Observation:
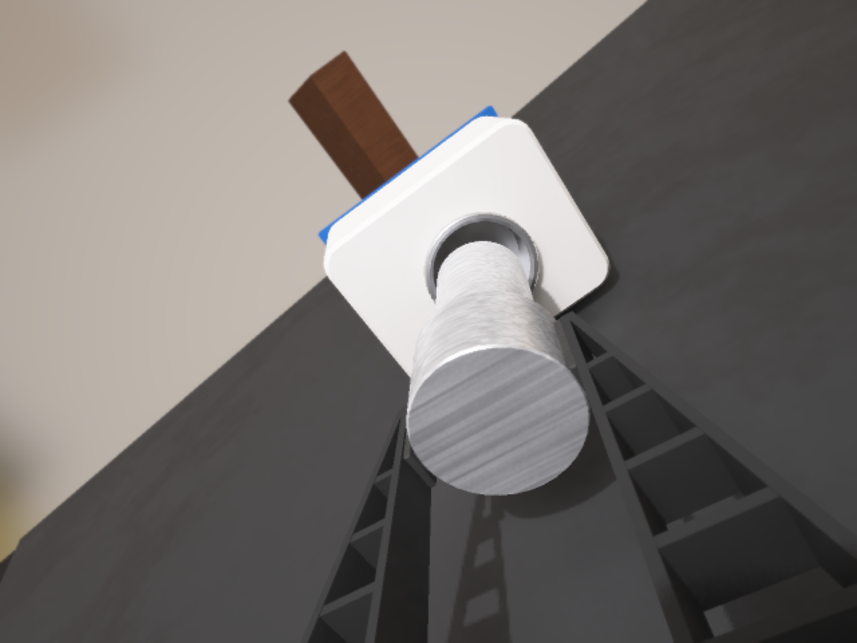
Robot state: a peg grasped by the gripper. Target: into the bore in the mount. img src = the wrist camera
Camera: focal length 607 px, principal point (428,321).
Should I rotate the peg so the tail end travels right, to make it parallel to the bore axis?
yes
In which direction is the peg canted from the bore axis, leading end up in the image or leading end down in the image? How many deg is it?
up, 6°
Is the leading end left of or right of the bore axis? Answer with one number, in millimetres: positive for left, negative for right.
2.5
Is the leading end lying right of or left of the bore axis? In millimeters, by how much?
left, 2.5 mm
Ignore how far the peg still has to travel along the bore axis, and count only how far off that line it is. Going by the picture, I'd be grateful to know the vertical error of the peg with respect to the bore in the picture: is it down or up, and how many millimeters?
Down, 1.0 mm
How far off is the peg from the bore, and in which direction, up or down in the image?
1.0 mm down
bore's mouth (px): (482,271)
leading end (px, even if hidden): (481,281)
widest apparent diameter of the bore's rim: 100 px
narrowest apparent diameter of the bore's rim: 93 px
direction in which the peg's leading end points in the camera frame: [0.03, -0.44, 0.90]
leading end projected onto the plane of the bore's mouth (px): (475,274)
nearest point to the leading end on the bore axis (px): (488,278)
